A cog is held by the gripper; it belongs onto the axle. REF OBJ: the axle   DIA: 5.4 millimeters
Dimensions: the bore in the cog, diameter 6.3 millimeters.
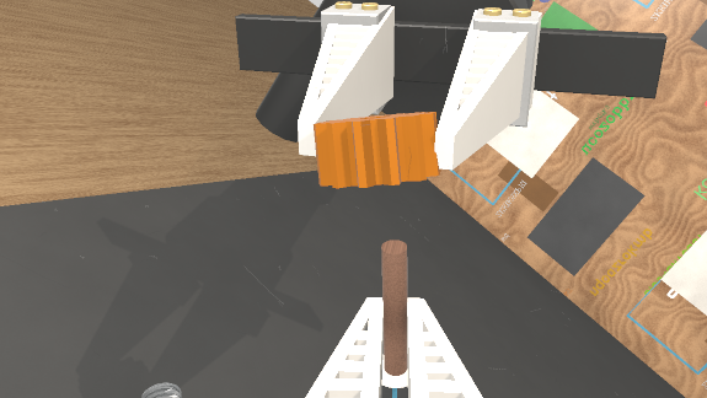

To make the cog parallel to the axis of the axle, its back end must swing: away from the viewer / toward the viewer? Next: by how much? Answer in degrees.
19 degrees toward
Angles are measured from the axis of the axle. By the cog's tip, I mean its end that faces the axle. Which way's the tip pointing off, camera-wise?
Toward the camera.
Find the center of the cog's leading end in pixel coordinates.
(380, 177)
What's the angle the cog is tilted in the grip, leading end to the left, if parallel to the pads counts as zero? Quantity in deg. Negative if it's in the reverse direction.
-9
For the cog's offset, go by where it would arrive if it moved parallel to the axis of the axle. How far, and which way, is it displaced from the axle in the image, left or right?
2.7 mm left
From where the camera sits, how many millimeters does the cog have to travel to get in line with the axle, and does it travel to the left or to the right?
2.7 mm, to the right
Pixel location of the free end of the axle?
(394, 246)
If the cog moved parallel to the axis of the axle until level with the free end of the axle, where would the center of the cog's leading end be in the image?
(381, 240)
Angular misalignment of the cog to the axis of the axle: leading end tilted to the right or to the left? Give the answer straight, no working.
Right
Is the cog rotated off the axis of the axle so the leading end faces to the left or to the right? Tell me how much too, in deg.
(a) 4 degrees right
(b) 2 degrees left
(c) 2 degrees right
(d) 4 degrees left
a
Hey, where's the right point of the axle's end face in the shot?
(407, 246)
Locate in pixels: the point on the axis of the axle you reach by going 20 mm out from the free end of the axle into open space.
(393, 160)
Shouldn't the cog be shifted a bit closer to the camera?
Yes
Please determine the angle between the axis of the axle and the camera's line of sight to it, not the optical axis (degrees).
57
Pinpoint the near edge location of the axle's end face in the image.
(394, 254)
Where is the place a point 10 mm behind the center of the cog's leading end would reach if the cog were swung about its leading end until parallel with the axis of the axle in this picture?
(378, 132)
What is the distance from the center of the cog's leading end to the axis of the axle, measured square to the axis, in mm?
3.8
